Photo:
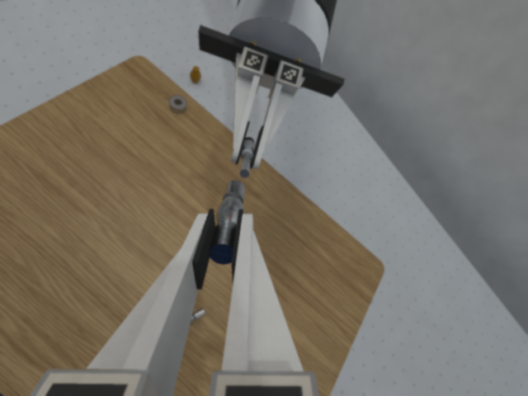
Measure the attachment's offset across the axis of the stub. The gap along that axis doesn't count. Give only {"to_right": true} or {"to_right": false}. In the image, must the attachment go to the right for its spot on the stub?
{"to_right": true}

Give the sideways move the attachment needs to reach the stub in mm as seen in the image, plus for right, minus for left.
+3.7 mm
